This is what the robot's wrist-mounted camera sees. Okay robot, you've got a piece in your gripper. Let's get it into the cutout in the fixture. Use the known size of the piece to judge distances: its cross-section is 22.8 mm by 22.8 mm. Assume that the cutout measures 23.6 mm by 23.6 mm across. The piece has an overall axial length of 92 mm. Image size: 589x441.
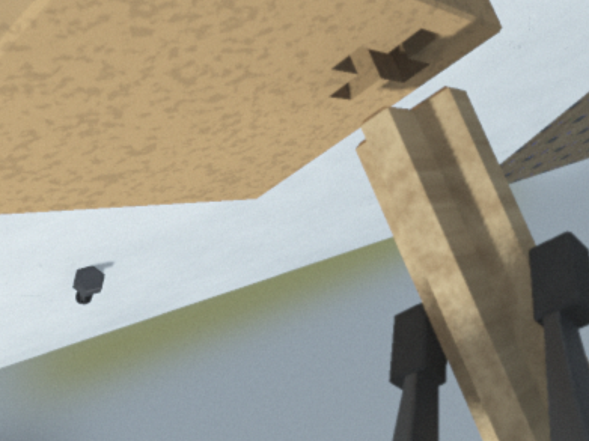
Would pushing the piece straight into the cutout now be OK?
Yes. It's lined up and straight, so slide it straight in.
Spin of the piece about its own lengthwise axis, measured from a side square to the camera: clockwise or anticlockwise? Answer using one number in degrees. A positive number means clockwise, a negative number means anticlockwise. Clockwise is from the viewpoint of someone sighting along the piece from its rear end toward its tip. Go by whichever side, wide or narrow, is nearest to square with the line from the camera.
-28
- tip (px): (407, 115)
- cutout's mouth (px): (383, 66)
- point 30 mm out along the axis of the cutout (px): (448, 211)
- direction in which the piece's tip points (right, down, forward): [-0.41, -0.91, 0.08]
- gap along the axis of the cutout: 1.06 cm
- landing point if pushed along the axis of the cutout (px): (384, 65)
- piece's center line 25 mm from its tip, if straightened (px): (462, 237)
